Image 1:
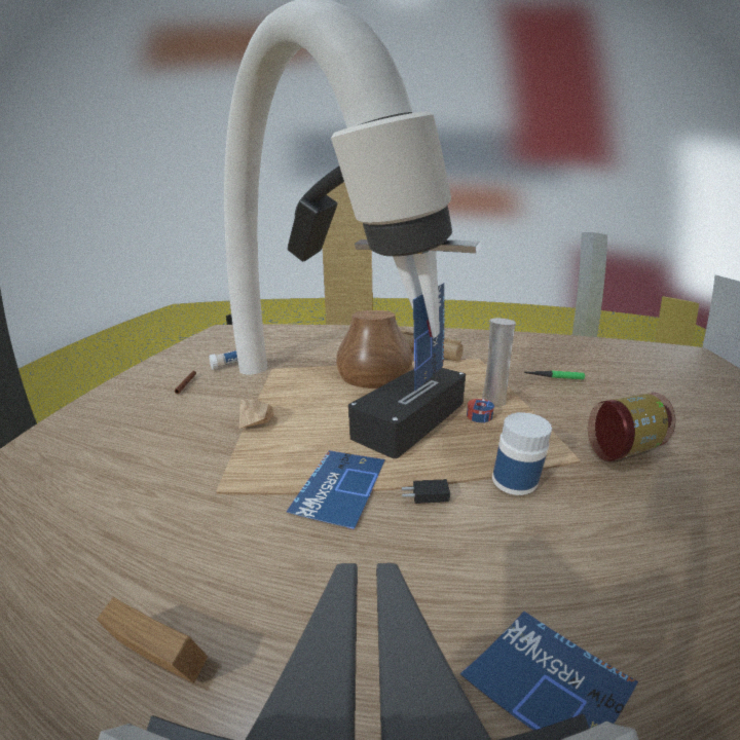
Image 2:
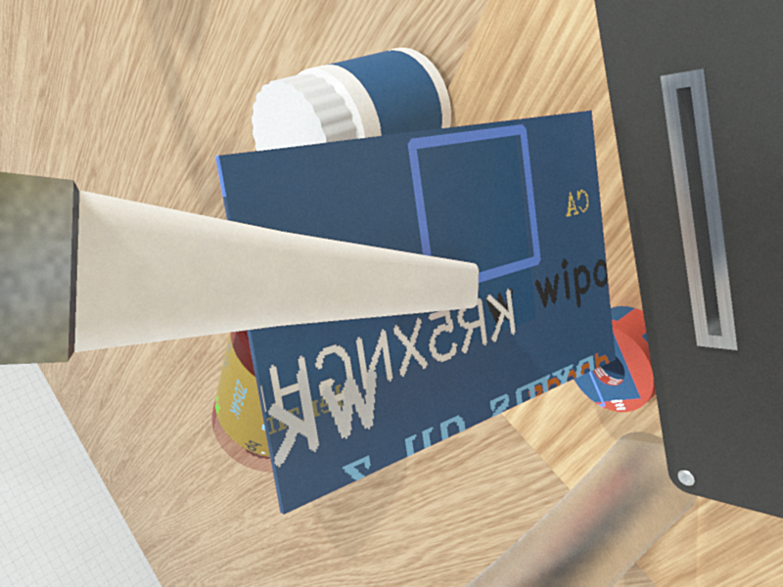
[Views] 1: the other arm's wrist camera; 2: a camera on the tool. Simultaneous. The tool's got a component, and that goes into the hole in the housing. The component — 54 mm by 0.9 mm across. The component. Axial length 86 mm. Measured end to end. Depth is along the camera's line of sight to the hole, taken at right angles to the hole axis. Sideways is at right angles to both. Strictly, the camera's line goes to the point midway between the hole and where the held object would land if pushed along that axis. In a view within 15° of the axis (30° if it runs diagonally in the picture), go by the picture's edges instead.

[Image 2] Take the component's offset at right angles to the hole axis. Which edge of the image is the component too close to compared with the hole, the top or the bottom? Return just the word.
top

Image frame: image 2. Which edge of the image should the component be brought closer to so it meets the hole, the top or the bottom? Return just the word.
bottom

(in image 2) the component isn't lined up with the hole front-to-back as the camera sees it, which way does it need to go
forward, toward the camera

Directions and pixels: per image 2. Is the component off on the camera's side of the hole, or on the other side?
the other side

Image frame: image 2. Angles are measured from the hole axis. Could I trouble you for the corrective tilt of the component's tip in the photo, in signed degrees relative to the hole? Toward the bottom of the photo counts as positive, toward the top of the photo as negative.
-9°

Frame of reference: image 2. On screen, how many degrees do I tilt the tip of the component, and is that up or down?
9°, up
